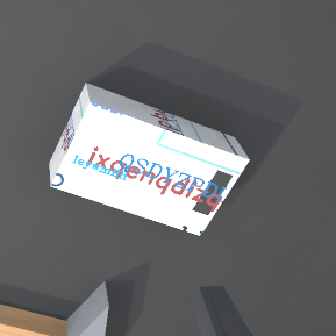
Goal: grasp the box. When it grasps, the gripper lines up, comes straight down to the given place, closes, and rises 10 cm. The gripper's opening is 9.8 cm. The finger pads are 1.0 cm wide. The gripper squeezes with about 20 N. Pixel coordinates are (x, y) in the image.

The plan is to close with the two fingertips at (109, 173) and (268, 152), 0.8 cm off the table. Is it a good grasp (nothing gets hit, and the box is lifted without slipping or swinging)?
No
